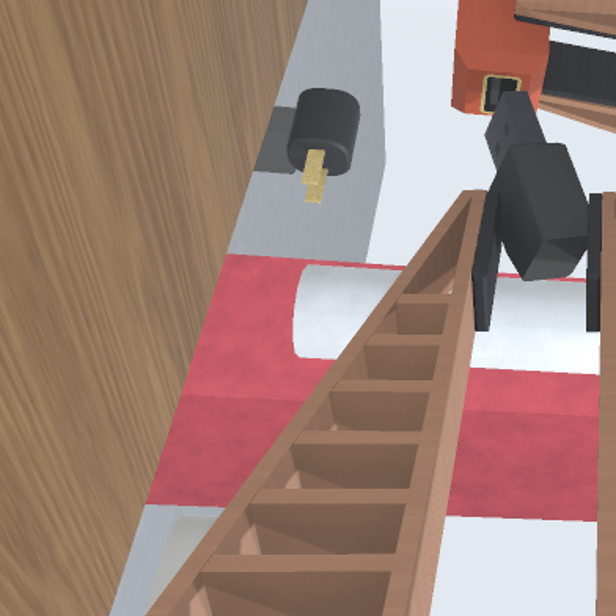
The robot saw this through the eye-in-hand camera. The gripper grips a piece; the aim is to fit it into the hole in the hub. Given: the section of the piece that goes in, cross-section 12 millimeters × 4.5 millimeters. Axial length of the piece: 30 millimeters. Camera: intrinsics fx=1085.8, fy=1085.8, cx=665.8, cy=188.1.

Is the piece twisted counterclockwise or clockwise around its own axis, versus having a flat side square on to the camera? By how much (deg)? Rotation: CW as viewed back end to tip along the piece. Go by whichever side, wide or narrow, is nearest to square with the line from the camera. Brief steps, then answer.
Across its tip, its midline runs from x=492, y=112 to x=517, y=112
Square to the camera, that would run from x=492, y=116 to x=517, y=108
So it's rolled about 29° clockwise
Answer: clockwise, 29 degrees
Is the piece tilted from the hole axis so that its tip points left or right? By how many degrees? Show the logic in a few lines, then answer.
Tip at x=505, y=112
30 mm back along its center line: x=557, y=258
If it were straight, that would be at x=495, y=277
The difference has a component of 60.2 px right
At about 6.31 px/mm, that's 60.2 / 6.31 = 9.5 mm
Its back end leans asin(9.5 / 30) = 18° that way, so its tip points left
Answer: left, 18 degrees
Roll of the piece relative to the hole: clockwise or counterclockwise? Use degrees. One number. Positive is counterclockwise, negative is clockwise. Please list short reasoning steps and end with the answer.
Across its tip, its midline runs from x=492, y=112 to x=517, y=112
Matched to the hole, that would run from x=492, y=114 to x=517, y=110
So it's rolled about 14° clockwise
Answer: -14
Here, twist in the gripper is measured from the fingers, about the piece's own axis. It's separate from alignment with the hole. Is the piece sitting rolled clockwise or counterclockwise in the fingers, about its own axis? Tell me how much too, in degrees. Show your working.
Across its tip, its midline runs from x=492, y=112 to x=517, y=112
Square in the fingers, that would run from x=492, y=115 to x=517, y=109
So it's rolled about 21° clockwise
Answer: clockwise, 21 degrees
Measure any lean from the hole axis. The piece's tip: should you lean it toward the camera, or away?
toward
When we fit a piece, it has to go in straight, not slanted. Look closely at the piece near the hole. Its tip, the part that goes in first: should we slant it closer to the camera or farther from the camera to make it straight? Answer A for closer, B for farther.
A
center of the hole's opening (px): x=500, y=95
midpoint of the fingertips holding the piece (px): x=545, y=218
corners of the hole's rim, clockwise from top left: x=487, y=76, x=518, y=79, x=512, y=113, x=483, y=111
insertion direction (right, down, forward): [-0.01, -0.91, 0.41]
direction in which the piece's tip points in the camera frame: [-0.35, -0.81, 0.48]
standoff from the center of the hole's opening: 3.8 mm
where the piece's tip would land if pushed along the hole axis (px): x=506, y=93
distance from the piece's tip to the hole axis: 1.5 mm
